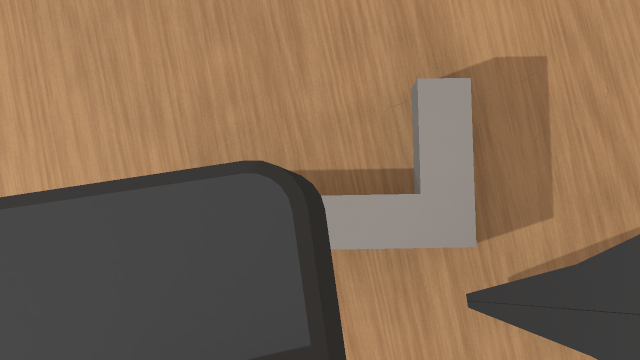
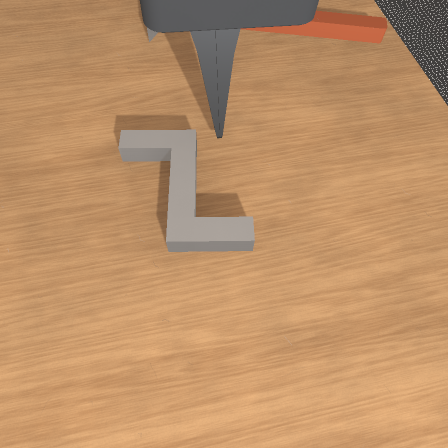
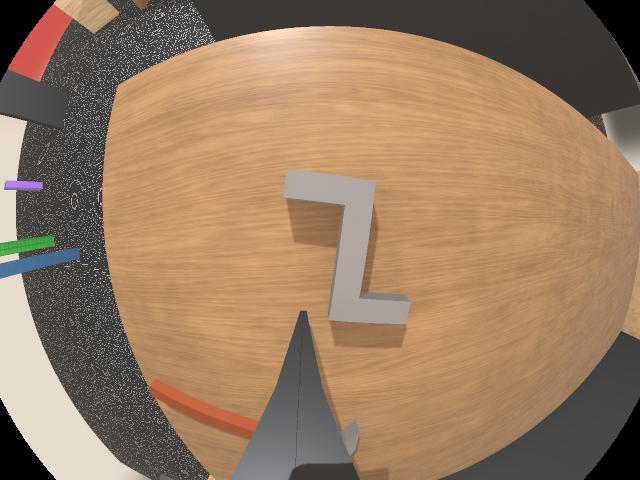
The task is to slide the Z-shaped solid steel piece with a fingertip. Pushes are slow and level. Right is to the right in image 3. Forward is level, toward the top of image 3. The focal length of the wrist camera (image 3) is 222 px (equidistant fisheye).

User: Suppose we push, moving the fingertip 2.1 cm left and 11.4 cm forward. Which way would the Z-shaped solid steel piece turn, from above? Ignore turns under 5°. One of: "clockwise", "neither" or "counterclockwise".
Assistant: neither
